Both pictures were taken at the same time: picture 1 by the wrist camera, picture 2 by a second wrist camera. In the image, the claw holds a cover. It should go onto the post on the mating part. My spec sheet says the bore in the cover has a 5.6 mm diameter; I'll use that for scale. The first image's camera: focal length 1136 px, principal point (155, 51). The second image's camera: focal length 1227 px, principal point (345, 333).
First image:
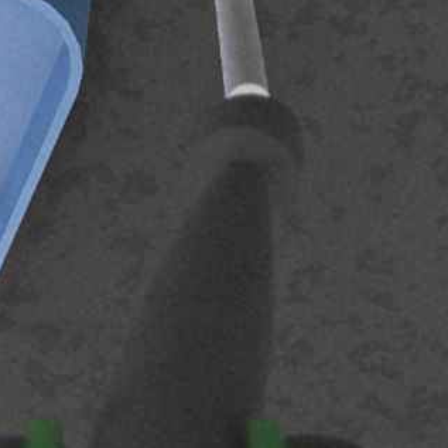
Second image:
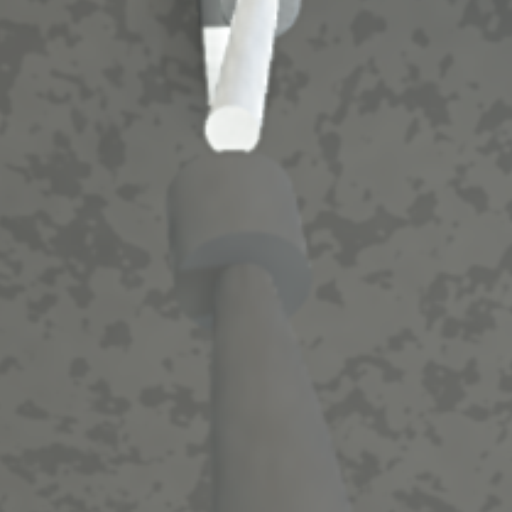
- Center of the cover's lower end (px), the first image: (251, 143)
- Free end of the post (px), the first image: (248, 103)
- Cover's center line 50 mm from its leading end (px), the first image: (186, 397)
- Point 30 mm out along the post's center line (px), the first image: (271, 265)
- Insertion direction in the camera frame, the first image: [0.00, -0.47, 0.88]
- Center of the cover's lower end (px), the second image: (229, 199)
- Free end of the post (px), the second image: (232, 131)
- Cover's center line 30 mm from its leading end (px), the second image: (271, 455)
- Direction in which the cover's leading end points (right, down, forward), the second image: [-0.17, -0.70, 0.70]
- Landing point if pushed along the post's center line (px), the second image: (239, 148)
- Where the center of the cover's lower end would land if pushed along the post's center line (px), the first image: (244, 90)

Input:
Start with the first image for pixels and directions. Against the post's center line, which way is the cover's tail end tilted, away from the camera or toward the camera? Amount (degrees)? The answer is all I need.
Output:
Toward, 14 degrees

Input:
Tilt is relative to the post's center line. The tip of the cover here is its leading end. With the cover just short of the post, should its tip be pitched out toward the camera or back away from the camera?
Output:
Out toward the camera

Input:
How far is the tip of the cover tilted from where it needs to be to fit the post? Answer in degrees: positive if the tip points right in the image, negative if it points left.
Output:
+7°

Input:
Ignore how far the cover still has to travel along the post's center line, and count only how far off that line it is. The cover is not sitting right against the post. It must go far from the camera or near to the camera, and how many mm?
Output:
Far from the camera, by 2 mm.

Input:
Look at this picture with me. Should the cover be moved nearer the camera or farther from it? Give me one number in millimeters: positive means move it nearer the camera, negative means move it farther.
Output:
-2 mm

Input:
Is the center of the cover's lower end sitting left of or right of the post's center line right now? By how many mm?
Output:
0 mm
